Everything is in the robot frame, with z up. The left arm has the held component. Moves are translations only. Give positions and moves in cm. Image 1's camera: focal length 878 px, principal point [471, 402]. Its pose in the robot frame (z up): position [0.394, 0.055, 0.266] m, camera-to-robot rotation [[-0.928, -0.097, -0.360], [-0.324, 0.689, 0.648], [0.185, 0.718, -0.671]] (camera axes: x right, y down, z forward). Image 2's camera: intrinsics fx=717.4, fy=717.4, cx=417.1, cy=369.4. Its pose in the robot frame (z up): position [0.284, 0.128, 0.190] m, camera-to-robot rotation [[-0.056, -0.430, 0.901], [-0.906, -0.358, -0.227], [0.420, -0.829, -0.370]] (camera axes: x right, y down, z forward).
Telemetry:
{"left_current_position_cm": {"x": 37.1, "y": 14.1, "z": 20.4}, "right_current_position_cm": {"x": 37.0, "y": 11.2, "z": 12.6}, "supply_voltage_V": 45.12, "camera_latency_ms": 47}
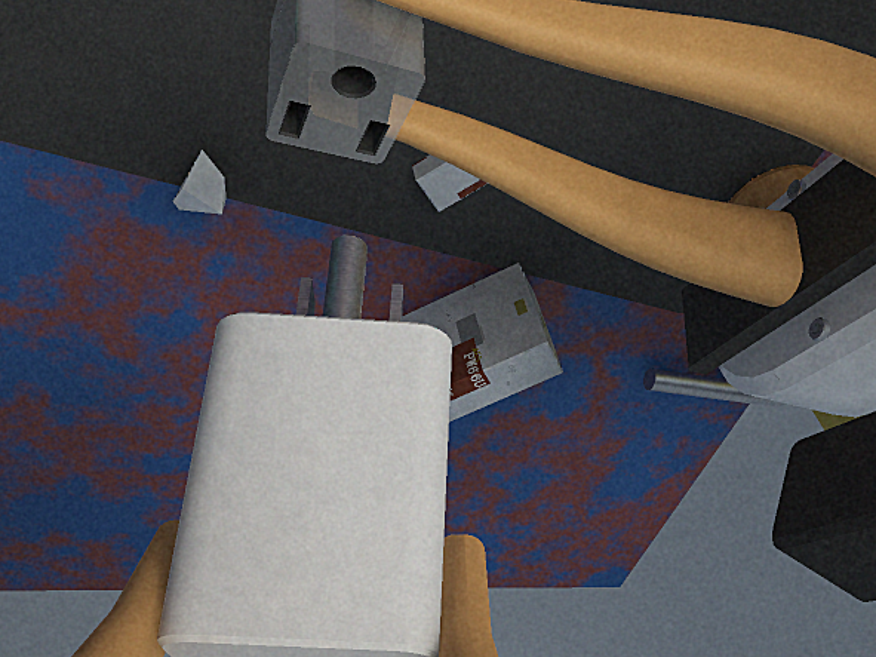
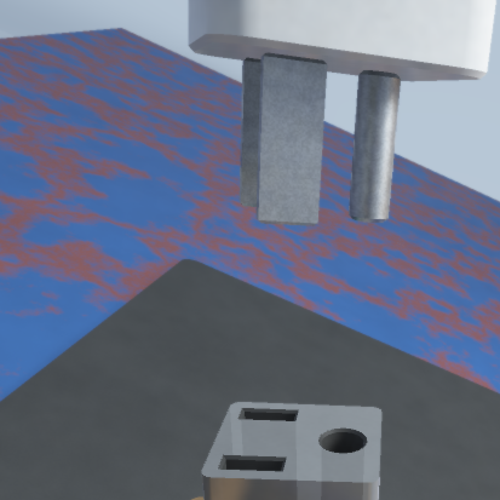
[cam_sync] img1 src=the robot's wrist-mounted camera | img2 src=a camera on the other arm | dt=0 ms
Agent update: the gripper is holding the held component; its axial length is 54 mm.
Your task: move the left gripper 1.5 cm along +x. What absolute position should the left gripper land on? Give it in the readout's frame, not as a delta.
{"x": 38.6, "y": 14.1, "z": 20.4}
